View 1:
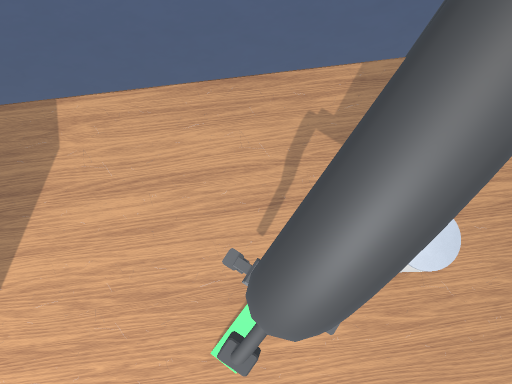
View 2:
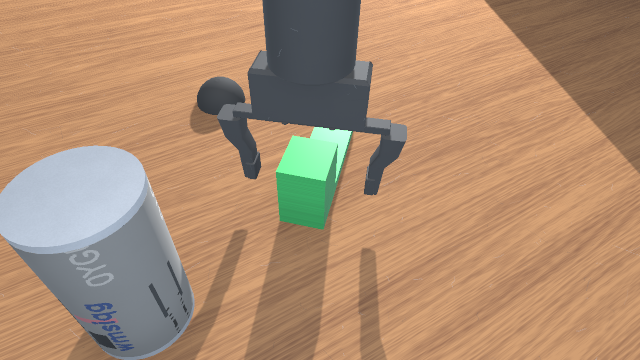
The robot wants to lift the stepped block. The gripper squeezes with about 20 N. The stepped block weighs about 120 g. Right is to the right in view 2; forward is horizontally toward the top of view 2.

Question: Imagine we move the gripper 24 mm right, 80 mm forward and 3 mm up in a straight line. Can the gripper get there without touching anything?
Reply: Yes
